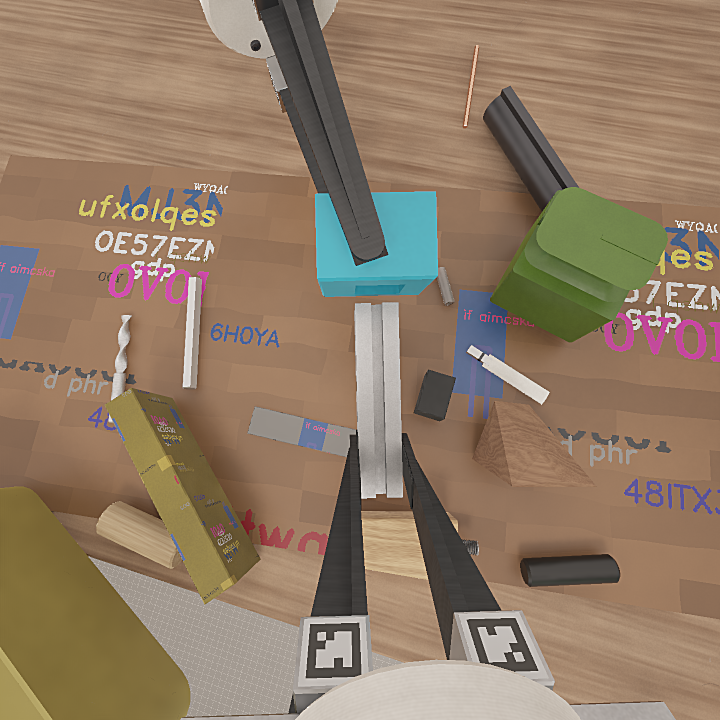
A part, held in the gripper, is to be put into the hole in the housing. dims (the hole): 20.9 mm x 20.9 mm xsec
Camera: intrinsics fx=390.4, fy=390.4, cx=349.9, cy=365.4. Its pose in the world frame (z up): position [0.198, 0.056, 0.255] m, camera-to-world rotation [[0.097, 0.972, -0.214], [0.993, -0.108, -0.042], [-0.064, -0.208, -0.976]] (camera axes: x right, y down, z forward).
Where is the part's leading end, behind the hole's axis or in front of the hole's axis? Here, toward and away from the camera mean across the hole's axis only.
Behind
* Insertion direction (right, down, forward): [-0.02, -1.00, 0.00]
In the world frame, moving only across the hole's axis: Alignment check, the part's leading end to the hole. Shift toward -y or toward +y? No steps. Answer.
+y
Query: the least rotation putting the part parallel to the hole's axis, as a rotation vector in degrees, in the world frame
[0, 0, 0]
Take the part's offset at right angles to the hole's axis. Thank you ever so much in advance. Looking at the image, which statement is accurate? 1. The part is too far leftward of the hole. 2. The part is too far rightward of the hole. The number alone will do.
1
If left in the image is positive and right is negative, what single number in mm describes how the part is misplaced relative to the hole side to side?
+1.8 mm
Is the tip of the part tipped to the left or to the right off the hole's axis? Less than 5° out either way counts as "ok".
ok
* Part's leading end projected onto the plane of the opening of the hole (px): [374, 296]
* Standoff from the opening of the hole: 4.7 mm
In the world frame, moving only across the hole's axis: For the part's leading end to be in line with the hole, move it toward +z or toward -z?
+z
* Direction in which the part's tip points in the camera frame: [-0.02, -1.00, 0.00]
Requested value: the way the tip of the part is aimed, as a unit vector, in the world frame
[-0.97, 0.08, 0.21]
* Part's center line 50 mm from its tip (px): [377, 408]
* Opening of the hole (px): [378, 289]
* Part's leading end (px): [375, 306]
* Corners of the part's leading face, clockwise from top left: [354, 303], [398, 302], [393, 308], [354, 309]
